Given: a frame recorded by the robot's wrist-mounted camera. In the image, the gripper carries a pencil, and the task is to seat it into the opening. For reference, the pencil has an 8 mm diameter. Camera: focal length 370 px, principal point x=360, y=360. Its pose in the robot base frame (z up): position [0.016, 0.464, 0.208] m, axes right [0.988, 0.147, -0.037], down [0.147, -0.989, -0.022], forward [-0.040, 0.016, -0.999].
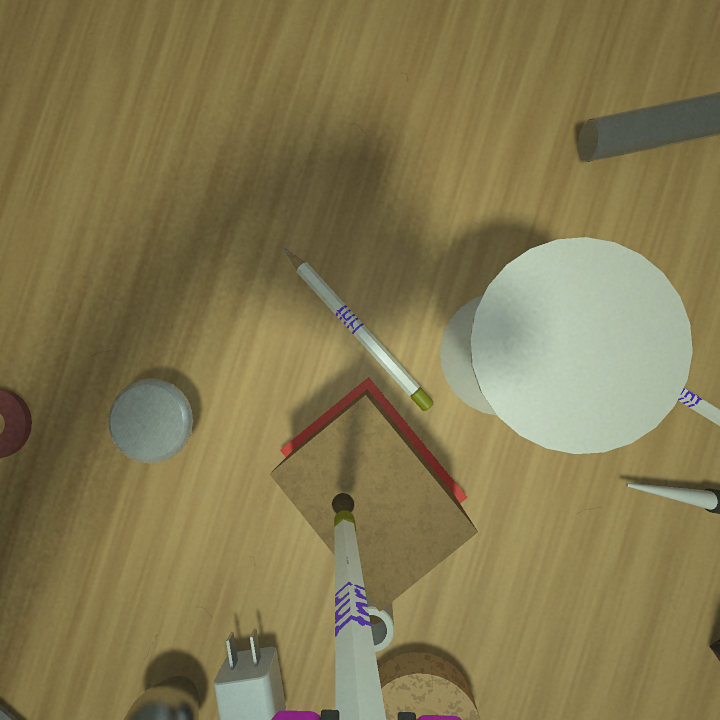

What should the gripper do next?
Swing the pencil's rear end 5° to the left and 6° further from the camera, pivoting on its leading end. Move the pencil 2 mm to the left and 1 mm further from the camera. Then push it straight in.
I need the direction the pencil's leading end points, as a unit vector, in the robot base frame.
[-0.09, -0.11, -0.99]
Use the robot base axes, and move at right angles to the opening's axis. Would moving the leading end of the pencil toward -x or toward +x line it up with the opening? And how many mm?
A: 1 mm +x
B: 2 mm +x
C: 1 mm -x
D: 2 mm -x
D
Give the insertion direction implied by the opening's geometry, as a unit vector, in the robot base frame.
[0.00, 0.00, -1.00]
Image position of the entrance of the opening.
x=343, y=504
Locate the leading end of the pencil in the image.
x=344, y=520
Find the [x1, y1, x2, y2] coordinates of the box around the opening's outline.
[331, 493, 354, 515]
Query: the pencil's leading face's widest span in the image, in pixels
16 px
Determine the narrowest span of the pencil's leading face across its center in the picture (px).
15 px
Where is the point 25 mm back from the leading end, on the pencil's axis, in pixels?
x=346, y=545
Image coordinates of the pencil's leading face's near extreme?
x=345, y=512
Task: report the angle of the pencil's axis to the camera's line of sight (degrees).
17°
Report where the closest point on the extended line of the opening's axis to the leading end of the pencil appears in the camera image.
x=339, y=521
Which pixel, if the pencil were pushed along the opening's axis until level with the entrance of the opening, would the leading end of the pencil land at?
x=347, y=503
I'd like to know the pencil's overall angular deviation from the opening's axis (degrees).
8°
